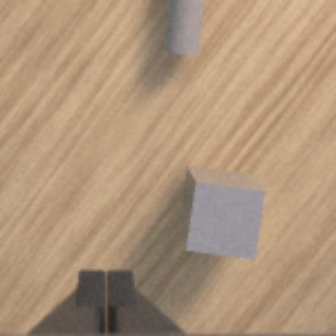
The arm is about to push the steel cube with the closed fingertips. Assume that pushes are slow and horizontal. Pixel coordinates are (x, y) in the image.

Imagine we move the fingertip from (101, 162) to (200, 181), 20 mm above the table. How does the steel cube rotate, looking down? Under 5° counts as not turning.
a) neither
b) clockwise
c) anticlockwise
b
